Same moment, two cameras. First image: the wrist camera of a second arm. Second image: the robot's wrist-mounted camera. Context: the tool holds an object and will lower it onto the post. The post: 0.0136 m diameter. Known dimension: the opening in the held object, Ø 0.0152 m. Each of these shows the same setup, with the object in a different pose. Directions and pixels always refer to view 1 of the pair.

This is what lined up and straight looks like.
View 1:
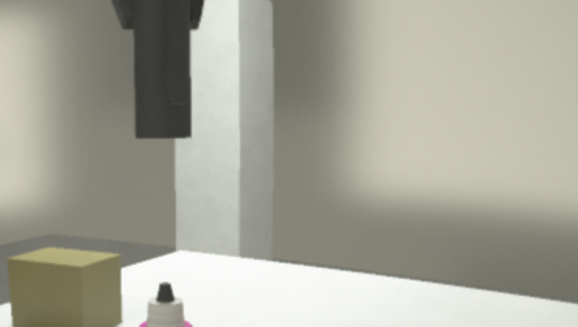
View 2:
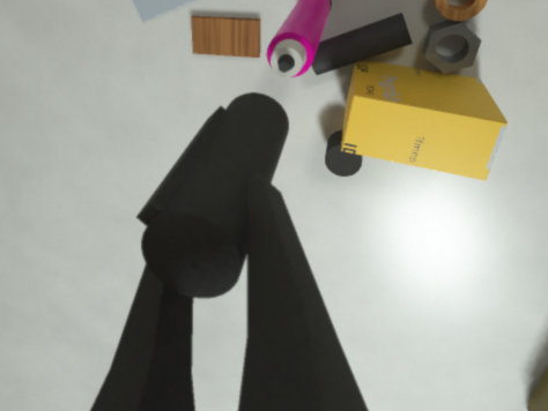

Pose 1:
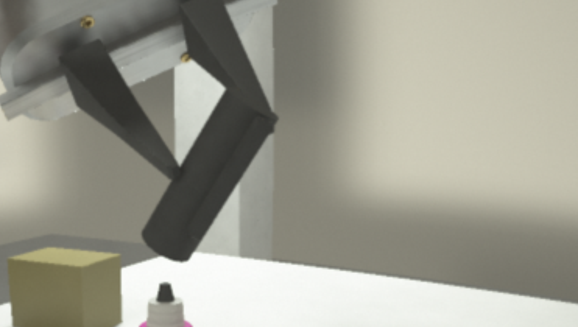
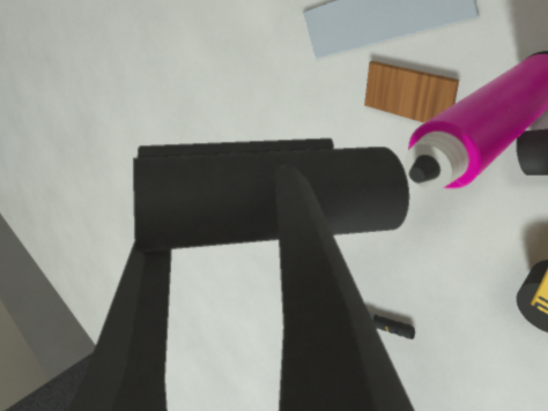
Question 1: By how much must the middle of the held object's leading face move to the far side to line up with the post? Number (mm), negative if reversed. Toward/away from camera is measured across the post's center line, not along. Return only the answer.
2.1
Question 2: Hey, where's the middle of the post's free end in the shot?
[165, 283]
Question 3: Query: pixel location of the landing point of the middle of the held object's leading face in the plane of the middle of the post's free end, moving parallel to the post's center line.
[166, 284]

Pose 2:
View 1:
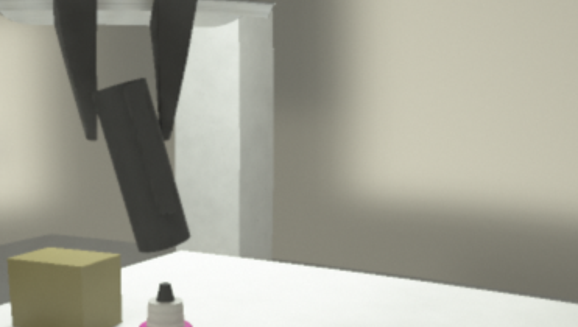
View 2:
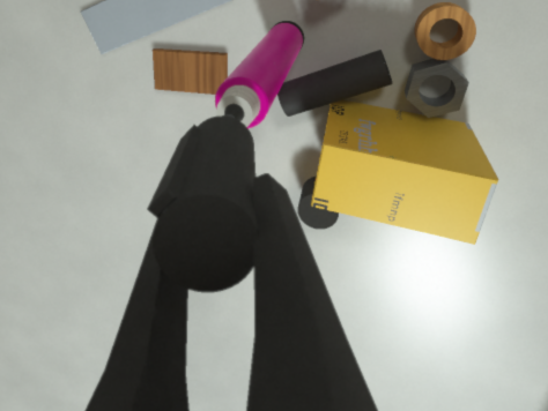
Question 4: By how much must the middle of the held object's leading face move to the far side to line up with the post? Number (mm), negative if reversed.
-3.1
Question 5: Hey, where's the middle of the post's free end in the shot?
[165, 283]
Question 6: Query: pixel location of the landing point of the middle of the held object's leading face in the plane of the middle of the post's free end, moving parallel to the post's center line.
[165, 281]
